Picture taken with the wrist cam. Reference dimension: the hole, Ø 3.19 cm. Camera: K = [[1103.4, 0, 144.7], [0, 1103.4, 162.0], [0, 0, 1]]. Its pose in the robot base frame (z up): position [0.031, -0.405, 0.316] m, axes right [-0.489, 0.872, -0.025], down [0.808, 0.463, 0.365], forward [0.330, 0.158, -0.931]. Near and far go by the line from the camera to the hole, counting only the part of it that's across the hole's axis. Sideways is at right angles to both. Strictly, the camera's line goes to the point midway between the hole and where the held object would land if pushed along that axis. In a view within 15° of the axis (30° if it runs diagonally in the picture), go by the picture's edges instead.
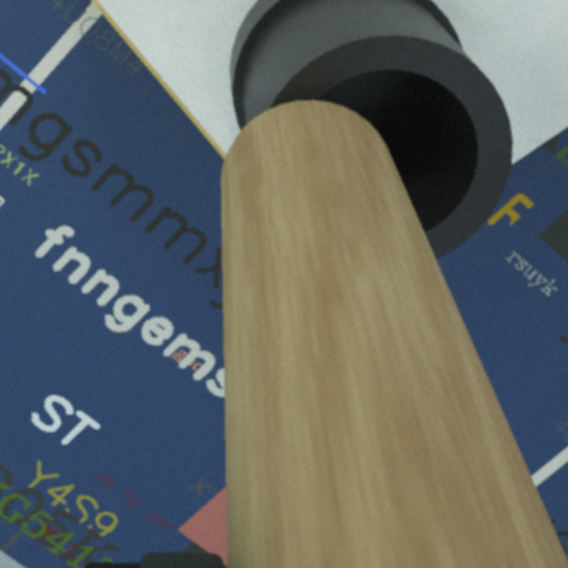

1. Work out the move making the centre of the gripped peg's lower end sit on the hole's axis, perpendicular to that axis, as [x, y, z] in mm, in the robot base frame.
[-8.6, 10.6, 0.0]
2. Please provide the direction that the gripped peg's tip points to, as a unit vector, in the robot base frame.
[0.00, 0.04, -1.00]
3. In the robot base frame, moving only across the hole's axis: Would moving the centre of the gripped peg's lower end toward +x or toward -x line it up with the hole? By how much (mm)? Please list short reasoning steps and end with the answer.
Move to the right ≈ 13.2 mm, along [-0.79, 0.61, 0.00]
Move further from the camera ≈ 3.1 mm, along [0.61, 0.79, 0.00]
x: 13.2 × -0.79 + 3.1 × 0.61 = -8.5 mm
So: -x, 8.5 mm
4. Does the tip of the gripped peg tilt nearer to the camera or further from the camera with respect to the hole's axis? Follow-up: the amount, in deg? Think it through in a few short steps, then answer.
Tip at [305, 177]
50 mm back along its center line: [336, 320]
If it were straight, that would be at [349, 326]
The difference has a component of 10.4 px nearer to the camera
At about 6.93 px/mm, that's 10.4 / 6.93 = 1.5 mm
Its tail end leans asin(1.5 / 50) = 2° that way, so its tip points further from the camera
So: further, 2°
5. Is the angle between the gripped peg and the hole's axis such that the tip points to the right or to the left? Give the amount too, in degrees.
right, 1°
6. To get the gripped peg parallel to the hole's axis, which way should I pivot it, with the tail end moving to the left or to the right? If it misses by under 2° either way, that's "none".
none
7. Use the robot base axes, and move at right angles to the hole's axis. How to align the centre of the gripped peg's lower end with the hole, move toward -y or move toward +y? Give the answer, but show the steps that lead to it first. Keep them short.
Move to the right ≈ 13.2 mm, along [-0.79, 0.61, 0.00]
Move further from the camera ≈ 3.1 mm, along [0.61, 0.79, 0.00]
y: 13.2 × 0.61 + 3.1 × 0.79 = 10.5 mm
So: +y
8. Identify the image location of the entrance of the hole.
[383, 159]
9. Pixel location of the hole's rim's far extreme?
[412, 237]
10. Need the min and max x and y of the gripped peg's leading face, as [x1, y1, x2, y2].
[232, 108, 379, 244]
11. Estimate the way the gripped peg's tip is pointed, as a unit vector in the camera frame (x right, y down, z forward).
[0.06, -0.35, 0.94]
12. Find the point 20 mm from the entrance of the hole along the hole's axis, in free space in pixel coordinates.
[406, 206]
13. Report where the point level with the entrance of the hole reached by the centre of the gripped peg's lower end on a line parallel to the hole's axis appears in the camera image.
[303, 171]
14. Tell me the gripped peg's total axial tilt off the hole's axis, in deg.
2°
